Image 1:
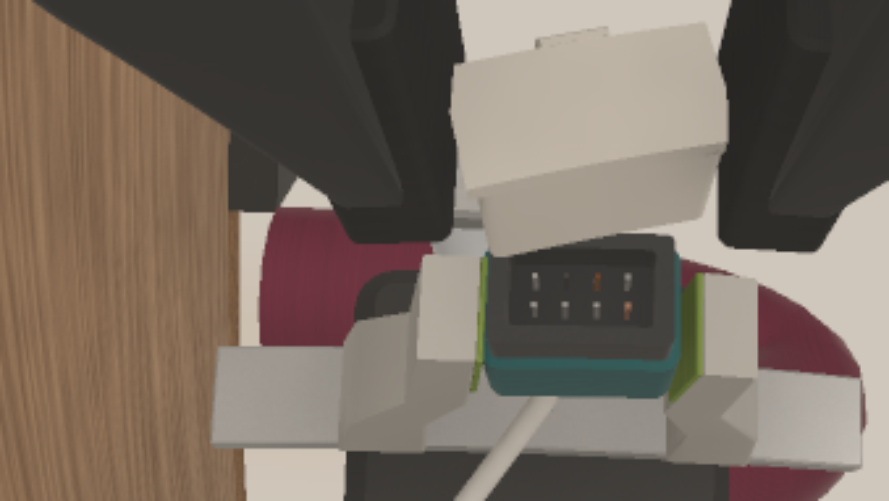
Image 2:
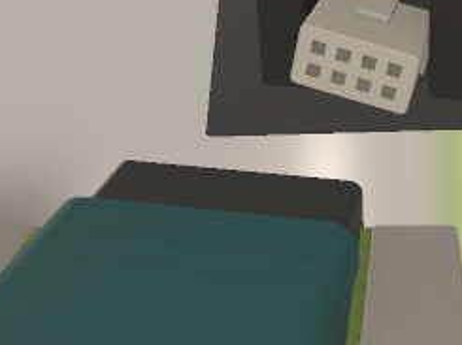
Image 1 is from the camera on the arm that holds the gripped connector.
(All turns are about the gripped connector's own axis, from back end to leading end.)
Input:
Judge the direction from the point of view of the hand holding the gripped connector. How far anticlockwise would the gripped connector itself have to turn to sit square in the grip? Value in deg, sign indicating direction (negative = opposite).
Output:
-14
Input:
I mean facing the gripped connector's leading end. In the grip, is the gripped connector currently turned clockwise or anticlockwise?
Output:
Clockwise
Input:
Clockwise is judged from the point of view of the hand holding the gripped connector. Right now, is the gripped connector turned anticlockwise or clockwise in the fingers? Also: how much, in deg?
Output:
14° anticlockwise
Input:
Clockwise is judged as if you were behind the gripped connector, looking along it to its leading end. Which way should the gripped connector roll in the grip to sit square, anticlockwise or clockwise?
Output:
Clockwise
